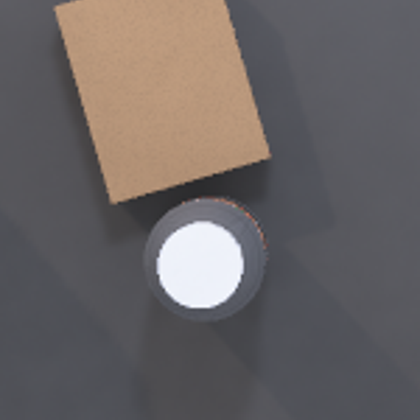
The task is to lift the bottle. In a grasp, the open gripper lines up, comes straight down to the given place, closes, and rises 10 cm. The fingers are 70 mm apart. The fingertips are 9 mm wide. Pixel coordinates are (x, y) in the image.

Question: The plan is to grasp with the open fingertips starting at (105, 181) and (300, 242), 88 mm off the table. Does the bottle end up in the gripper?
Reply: No
